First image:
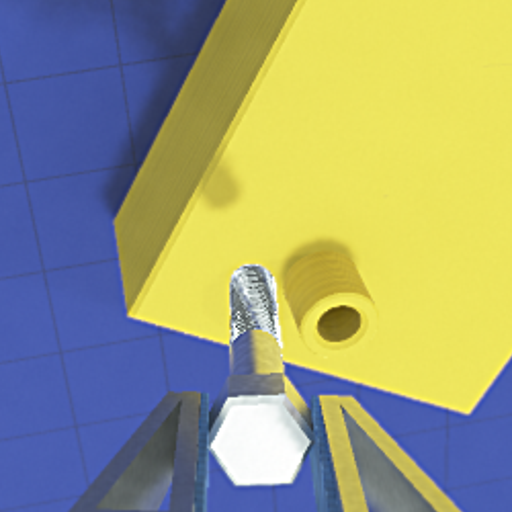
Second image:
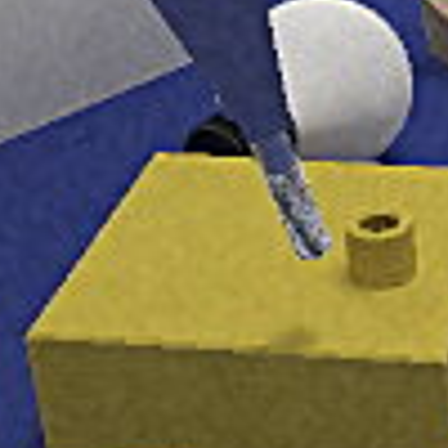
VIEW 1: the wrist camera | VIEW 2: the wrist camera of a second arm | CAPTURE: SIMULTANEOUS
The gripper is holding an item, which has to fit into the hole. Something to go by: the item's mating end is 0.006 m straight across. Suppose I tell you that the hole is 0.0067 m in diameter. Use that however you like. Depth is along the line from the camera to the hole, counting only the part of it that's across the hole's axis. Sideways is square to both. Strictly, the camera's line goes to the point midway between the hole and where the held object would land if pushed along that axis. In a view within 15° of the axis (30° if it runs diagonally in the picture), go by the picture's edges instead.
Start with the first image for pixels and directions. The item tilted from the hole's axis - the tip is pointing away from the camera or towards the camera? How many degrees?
Away, 17°
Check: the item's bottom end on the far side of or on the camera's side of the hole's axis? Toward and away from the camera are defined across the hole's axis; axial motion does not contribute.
Camera's side
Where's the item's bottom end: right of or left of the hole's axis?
Left
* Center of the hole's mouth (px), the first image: [340, 327]
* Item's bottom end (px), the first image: [252, 283]
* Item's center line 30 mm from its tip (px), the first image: [258, 404]
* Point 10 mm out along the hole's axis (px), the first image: [362, 376]
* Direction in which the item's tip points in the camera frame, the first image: [0.06, -0.21, 0.98]
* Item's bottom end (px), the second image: [313, 248]
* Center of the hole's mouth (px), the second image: [378, 219]
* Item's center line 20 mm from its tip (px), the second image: [276, 158]
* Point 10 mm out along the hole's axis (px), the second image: [374, 168]
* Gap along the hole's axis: 5.2 mm
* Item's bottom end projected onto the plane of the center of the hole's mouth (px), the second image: [316, 275]
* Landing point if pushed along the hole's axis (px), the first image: [244, 259]
